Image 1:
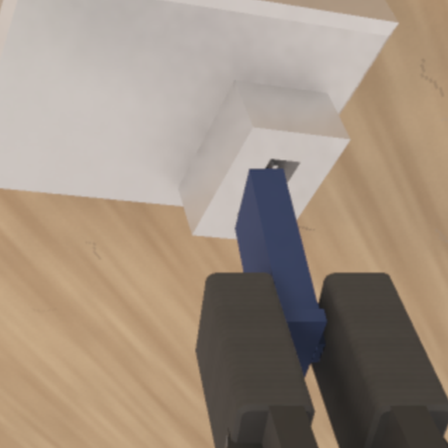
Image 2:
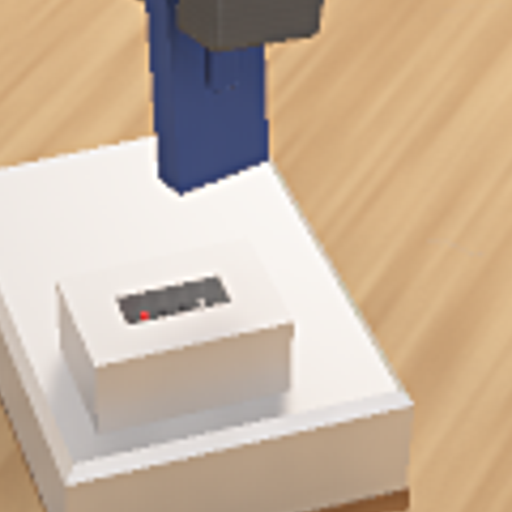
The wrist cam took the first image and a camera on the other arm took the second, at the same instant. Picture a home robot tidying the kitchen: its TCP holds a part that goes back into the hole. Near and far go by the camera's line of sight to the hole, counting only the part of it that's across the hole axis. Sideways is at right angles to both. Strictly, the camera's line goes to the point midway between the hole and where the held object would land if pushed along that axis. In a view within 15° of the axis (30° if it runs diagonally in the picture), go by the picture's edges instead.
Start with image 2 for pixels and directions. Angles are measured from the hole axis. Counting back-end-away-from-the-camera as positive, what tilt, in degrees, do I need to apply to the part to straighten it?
-6 degrees

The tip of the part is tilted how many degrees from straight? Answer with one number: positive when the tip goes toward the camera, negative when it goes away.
+6°

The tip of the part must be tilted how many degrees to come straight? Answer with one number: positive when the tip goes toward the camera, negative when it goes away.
-6°

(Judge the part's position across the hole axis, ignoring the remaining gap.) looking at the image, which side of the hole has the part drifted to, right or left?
right

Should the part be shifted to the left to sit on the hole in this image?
Yes

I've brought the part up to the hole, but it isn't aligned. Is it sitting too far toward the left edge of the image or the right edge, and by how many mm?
The right edge, 5.0 mm

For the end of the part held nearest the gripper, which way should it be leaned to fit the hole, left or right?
right

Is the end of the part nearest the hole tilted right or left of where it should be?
right

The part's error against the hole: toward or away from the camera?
Away

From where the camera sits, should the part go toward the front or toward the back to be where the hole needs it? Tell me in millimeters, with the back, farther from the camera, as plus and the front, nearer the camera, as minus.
-11.1 mm

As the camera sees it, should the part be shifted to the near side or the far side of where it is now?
the near side

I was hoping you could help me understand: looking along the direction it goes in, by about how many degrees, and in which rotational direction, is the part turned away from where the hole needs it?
15° counterclockwise
